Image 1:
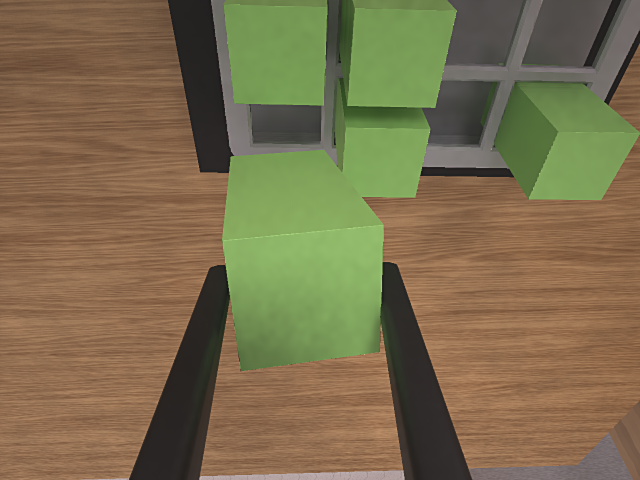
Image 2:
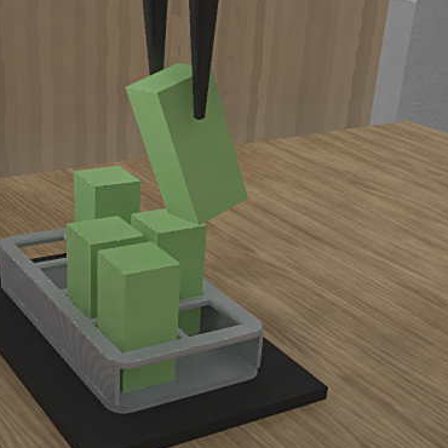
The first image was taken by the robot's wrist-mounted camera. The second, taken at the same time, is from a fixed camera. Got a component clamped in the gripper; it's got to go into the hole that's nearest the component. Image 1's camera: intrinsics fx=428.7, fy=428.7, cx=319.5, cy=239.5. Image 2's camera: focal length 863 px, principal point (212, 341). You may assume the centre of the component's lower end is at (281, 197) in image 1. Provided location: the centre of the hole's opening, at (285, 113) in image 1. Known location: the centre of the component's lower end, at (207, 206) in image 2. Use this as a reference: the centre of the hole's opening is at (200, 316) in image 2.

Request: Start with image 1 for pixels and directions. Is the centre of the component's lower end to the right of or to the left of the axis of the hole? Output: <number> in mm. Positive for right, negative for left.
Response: 1.3
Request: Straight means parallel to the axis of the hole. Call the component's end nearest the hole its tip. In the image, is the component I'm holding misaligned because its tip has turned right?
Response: No
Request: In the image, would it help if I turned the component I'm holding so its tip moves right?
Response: Yes
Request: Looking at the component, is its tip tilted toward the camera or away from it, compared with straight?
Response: away
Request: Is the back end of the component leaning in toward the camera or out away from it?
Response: toward
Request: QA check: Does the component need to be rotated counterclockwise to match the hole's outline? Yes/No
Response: No
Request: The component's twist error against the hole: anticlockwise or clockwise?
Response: The twist error is anticlockwise.
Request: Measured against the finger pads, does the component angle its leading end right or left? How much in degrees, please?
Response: 8° left
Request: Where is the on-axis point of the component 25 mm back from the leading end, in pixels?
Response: (287, 218)
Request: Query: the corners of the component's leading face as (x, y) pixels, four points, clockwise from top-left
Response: (230, 156), (323, 149), (326, 233), (241, 242)
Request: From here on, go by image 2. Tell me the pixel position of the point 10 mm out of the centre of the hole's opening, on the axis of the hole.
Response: (201, 302)
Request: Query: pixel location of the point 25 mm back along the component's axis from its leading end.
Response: (195, 168)
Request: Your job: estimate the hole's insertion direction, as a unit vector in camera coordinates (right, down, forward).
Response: [-0.07, 0.87, 0.49]
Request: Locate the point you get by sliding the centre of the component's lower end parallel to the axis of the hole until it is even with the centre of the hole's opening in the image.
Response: (199, 315)
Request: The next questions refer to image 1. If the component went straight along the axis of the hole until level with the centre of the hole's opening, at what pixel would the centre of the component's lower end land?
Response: (288, 114)
